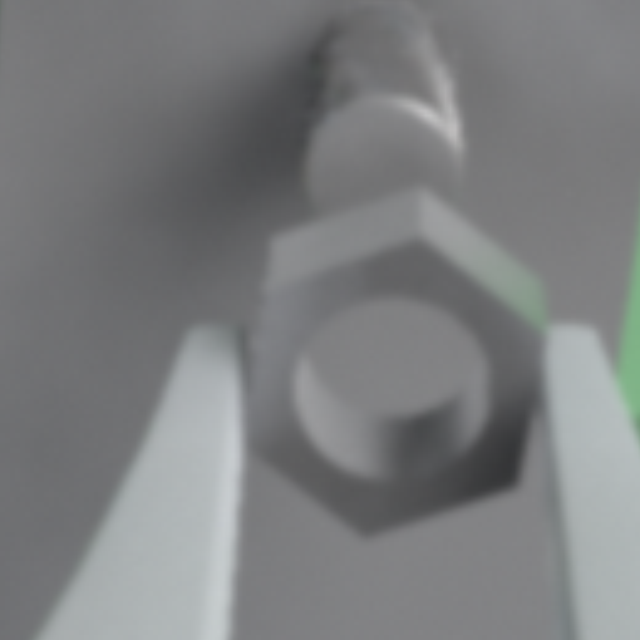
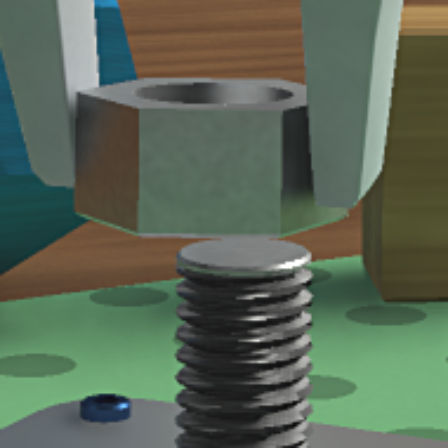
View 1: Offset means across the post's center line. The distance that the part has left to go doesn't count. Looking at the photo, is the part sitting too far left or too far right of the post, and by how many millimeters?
Too far right, 1 mm

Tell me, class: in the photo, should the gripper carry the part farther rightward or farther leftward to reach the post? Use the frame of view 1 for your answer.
It should carry it farther leftward.

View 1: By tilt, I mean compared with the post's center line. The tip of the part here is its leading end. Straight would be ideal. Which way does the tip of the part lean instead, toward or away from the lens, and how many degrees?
Away from the lens, 3°

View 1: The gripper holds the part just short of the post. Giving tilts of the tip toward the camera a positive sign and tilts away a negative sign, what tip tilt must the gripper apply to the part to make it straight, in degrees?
+3°

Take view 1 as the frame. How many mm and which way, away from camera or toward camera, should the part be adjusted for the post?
8 mm toward the camera.
